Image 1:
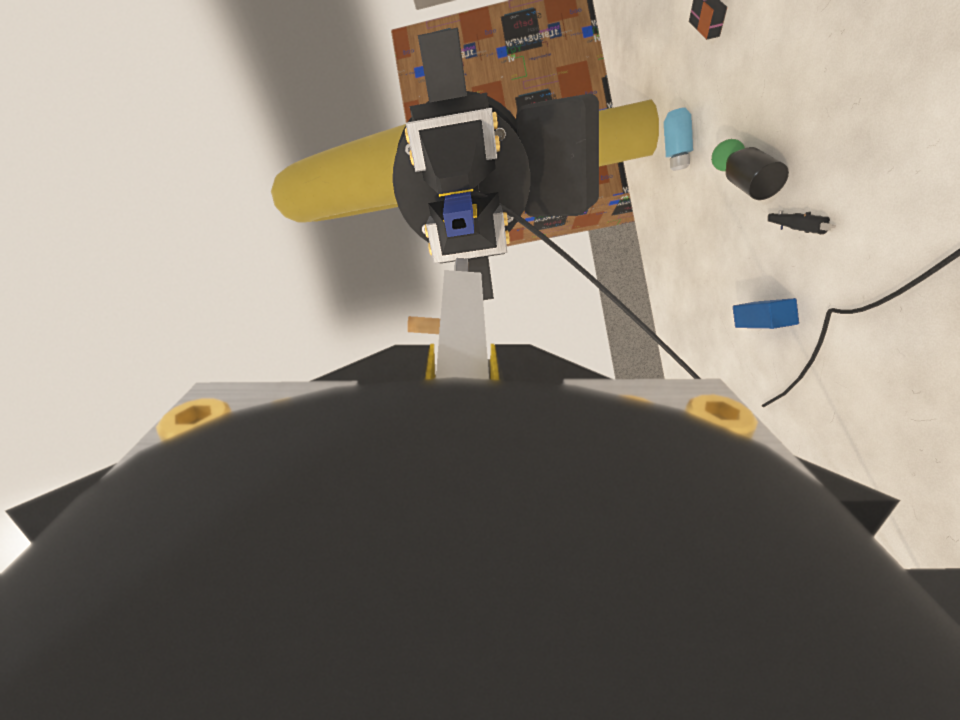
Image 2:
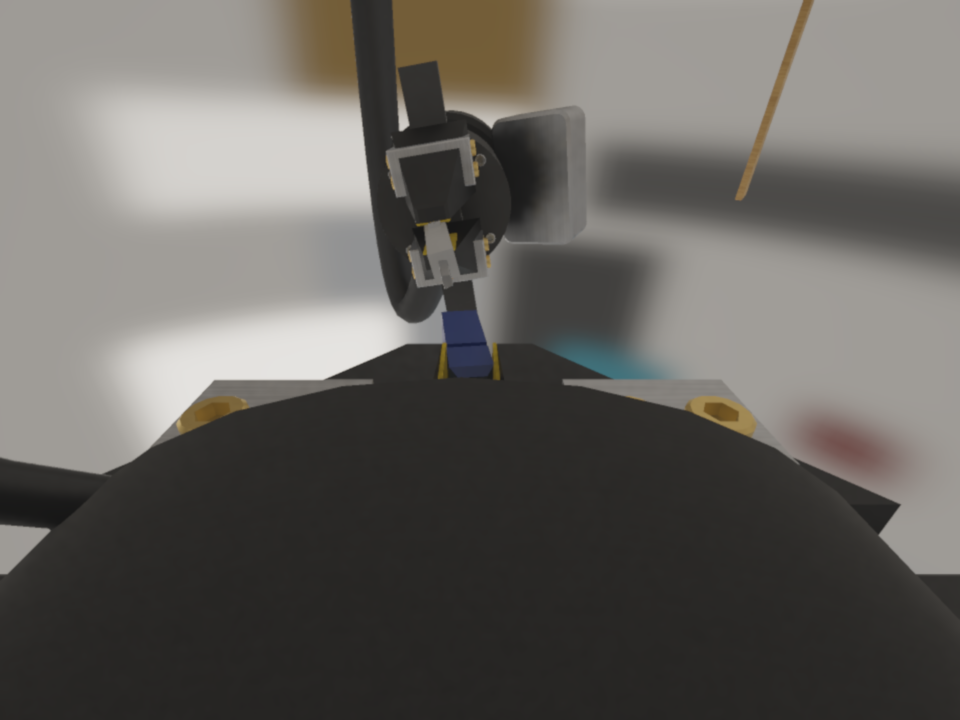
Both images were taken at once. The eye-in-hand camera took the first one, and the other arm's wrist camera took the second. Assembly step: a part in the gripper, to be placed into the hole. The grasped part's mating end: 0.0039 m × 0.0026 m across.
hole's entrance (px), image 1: x=458, y=223
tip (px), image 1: x=461, y=262
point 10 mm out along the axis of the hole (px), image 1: x=458, y=235
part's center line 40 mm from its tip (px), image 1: x=461, y=350
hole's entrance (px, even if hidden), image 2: x=459, y=329
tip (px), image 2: x=447, y=281
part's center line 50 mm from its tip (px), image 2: x=437, y=235
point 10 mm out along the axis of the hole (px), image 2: x=455, y=311
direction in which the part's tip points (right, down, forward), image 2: [0.12, 0.51, -0.85]
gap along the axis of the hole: 28.1 mm
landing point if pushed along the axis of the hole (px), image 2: x=456, y=326
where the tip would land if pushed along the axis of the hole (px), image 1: x=461, y=225
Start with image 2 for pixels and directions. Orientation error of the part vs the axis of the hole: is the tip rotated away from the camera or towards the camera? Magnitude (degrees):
0°
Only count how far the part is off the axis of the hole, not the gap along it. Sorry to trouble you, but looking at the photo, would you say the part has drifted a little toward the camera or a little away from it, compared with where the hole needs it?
toward
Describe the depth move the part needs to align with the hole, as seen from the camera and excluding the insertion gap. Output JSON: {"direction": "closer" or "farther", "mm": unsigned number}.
{"direction": "farther", "mm": 0.9}
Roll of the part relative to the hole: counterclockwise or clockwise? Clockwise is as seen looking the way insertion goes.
clockwise
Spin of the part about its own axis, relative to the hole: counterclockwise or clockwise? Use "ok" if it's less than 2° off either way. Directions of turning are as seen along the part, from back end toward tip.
clockwise
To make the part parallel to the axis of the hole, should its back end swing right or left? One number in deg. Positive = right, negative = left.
0
